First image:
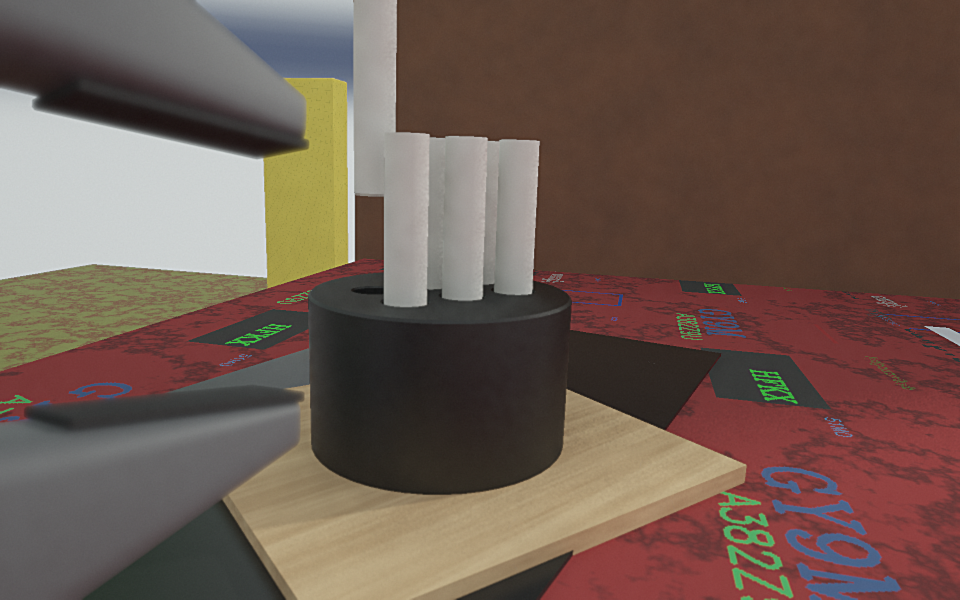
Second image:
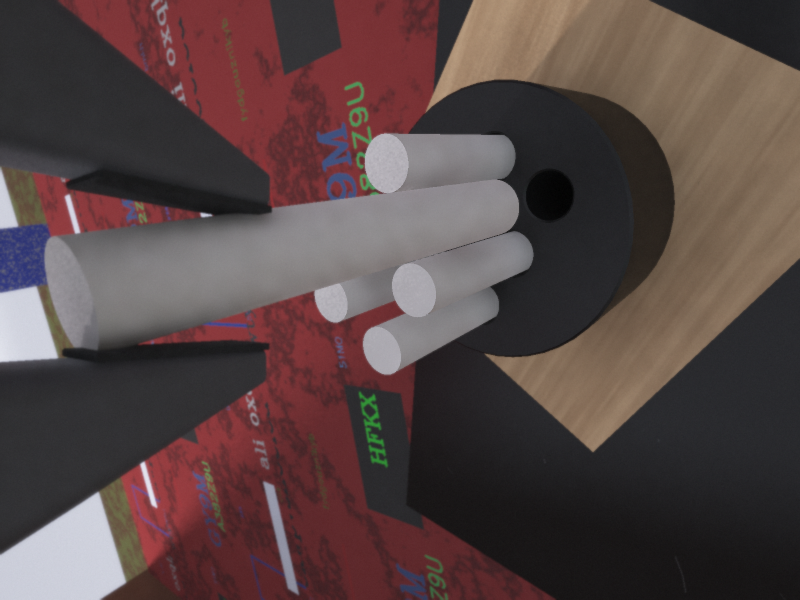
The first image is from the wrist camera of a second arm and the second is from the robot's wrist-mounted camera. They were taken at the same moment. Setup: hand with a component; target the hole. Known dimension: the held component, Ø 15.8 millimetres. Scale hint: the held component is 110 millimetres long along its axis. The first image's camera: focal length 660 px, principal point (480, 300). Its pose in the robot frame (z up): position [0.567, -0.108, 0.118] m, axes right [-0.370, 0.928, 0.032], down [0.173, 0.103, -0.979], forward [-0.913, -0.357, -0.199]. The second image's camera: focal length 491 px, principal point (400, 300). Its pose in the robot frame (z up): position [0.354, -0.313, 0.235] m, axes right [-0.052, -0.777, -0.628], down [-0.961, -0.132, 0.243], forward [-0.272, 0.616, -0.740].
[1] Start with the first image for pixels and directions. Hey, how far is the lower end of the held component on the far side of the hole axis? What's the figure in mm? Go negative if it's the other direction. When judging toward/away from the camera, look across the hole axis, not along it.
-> 0.0
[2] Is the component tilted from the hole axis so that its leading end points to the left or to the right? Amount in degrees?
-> left, 0.2°
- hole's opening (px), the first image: (374, 290)
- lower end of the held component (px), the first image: (374, 195)
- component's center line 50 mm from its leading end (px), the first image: (374, 61)
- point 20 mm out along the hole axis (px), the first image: (374, 240)
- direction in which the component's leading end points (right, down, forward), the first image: [-0.04, 0.98, 0.20]
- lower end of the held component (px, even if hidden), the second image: (495, 207)
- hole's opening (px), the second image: (547, 196)
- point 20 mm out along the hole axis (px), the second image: (522, 201)
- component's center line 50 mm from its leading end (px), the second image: (383, 231)
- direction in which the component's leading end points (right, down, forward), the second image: [0.63, -0.24, 0.74]
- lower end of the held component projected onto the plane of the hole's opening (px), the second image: (547, 196)
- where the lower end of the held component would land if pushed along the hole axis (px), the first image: (374, 290)
